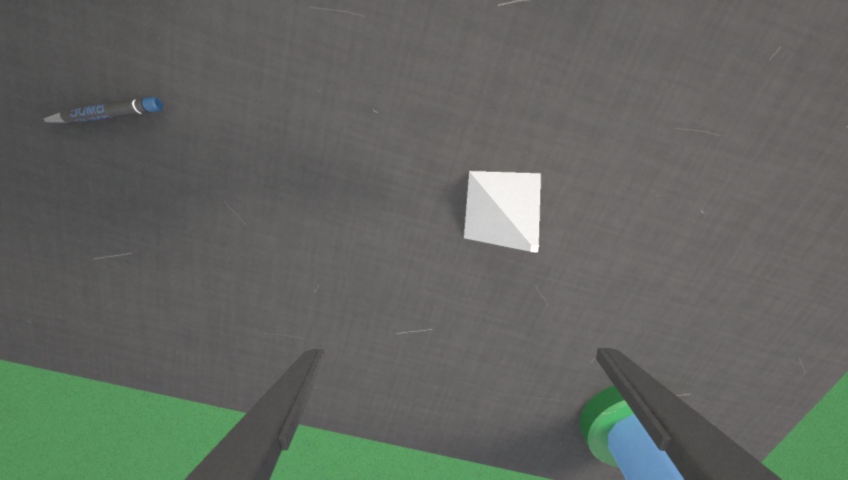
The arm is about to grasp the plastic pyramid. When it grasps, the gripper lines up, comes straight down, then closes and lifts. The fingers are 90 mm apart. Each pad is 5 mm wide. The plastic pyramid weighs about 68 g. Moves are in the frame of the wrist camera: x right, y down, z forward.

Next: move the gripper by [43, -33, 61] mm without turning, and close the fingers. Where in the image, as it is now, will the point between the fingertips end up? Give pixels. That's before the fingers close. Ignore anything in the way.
[530, 248]

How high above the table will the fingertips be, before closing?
78 mm

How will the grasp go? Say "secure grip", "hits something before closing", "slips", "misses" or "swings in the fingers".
secure grip
